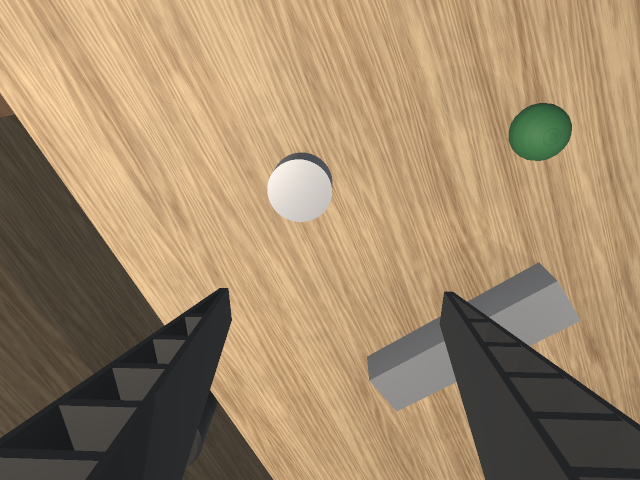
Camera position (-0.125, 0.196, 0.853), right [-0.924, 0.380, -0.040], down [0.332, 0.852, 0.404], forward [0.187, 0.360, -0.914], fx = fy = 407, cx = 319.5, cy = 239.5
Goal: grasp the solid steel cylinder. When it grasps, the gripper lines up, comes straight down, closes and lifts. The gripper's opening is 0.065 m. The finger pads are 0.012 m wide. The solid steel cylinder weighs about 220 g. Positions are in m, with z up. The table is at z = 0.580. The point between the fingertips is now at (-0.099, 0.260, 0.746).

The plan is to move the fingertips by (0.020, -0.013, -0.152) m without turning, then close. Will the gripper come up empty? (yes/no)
no
